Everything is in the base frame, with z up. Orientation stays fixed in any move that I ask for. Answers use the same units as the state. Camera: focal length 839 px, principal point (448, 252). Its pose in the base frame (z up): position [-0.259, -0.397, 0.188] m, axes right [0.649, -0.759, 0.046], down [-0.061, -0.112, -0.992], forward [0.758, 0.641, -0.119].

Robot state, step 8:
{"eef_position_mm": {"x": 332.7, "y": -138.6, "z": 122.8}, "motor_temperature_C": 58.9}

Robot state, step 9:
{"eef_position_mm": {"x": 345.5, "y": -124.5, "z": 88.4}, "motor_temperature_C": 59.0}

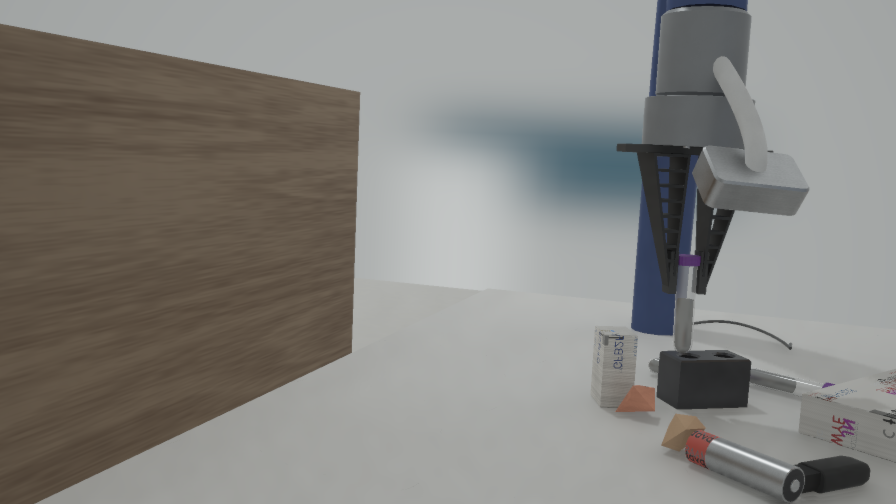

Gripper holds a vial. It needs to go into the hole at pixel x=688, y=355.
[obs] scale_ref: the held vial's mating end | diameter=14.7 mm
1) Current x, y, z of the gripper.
{"x": 345.5, "y": -124.5, "z": 88.4}
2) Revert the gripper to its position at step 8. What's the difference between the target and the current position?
{"x": -12.8, "y": -14.1, "z": 34.4}
